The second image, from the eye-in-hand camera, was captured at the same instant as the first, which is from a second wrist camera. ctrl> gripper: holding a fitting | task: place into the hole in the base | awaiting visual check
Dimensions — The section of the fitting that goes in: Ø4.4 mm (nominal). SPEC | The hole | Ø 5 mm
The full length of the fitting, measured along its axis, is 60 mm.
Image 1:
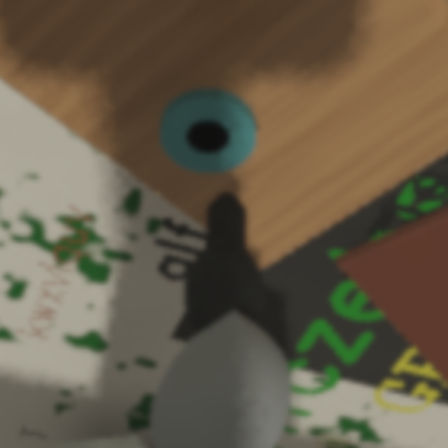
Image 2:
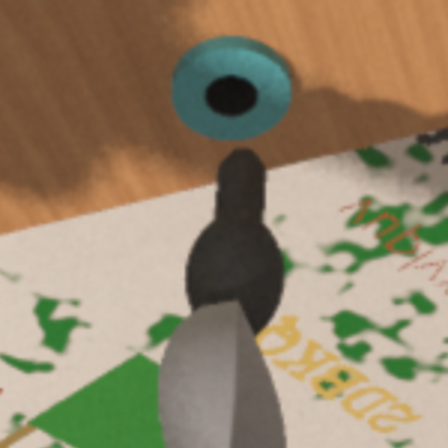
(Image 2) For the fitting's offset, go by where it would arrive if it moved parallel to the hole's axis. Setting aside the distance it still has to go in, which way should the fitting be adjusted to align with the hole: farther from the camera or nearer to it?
Farther
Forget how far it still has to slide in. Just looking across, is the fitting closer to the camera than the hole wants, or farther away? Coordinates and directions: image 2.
closer
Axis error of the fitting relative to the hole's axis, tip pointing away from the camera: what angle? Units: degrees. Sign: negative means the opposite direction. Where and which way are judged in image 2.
1
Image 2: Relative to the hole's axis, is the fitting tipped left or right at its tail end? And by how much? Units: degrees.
3 deg left
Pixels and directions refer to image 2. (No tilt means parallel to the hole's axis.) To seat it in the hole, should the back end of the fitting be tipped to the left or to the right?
right
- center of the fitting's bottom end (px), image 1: [226, 200]
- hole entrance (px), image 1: [208, 137]
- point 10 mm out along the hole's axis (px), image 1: [205, 198]
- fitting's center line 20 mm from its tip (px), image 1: [222, 333]
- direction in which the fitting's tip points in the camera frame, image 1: [0.02, -0.79, 0.62]
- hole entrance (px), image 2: [231, 96]
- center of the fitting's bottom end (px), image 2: [243, 158]
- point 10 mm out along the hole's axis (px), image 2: [231, 172]
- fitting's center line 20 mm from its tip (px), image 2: [231, 330]
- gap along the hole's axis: 10 mm
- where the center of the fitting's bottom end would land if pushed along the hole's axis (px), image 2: [242, 78]
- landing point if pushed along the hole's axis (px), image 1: [228, 137]
